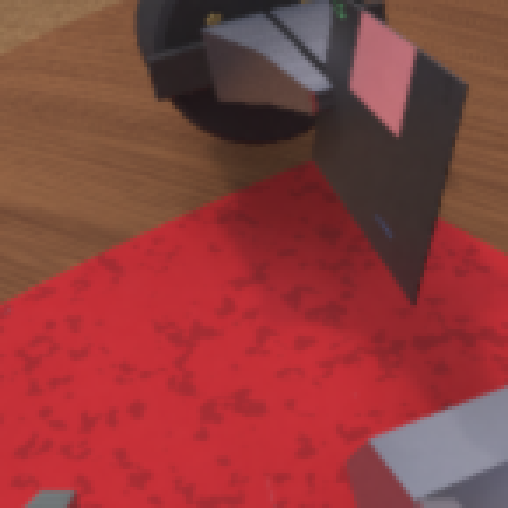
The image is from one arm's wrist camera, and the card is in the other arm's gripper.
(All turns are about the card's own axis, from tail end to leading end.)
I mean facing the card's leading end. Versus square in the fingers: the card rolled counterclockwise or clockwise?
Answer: clockwise
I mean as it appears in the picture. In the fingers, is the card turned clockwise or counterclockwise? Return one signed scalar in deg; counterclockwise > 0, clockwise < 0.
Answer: -17
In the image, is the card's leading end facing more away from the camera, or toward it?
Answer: toward
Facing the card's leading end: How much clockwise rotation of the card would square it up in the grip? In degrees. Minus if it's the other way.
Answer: -17
